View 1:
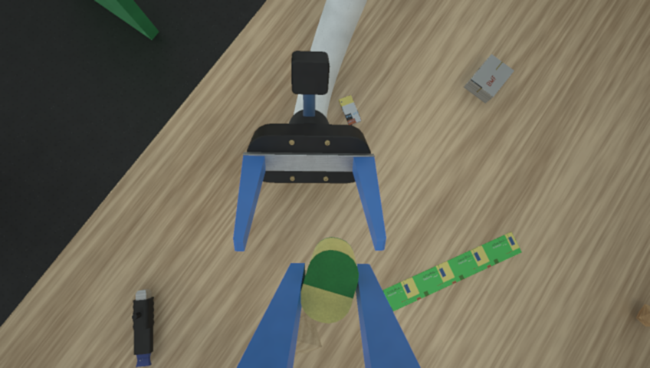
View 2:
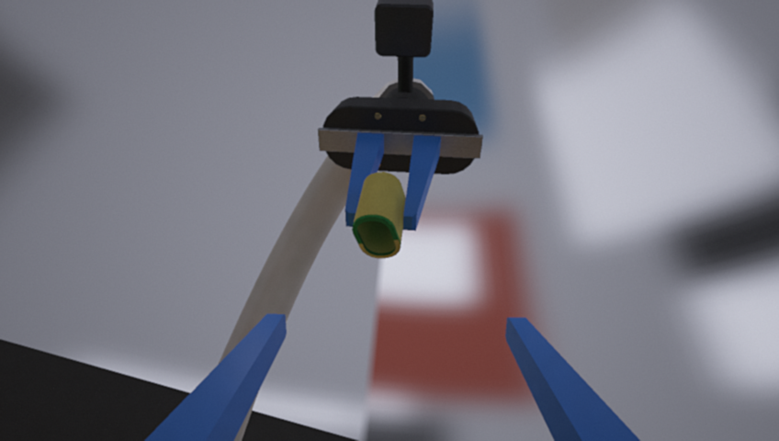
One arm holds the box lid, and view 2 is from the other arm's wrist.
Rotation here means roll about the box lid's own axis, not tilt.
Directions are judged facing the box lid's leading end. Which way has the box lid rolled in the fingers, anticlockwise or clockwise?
anticlockwise
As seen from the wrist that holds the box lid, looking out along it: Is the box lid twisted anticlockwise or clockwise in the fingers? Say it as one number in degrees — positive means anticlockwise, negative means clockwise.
-15
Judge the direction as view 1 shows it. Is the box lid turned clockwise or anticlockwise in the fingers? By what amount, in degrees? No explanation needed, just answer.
clockwise, 15 degrees
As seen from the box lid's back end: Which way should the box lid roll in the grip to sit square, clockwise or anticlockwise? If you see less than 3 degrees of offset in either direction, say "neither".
anticlockwise
